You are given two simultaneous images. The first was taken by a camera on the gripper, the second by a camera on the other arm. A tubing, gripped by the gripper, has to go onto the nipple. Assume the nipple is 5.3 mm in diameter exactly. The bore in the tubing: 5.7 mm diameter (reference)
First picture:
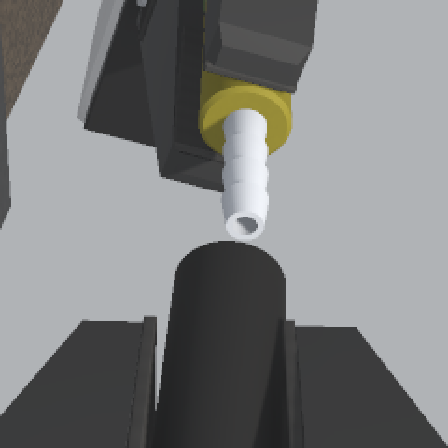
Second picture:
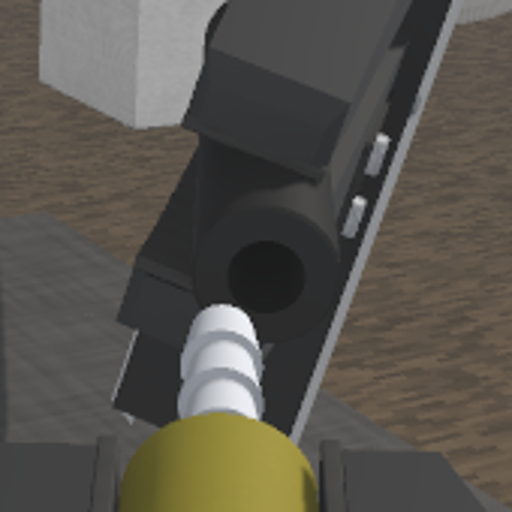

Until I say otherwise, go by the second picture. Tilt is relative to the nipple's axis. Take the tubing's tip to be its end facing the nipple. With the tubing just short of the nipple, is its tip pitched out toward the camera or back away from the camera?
Out toward the camera

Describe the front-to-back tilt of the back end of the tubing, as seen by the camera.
Leaning away from the camera

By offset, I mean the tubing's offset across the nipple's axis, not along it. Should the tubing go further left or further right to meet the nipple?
left

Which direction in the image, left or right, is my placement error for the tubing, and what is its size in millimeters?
Right, 3.0 mm

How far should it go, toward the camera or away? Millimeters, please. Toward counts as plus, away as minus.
+2.6 mm

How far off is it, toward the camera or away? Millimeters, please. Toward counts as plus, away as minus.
-2.6 mm
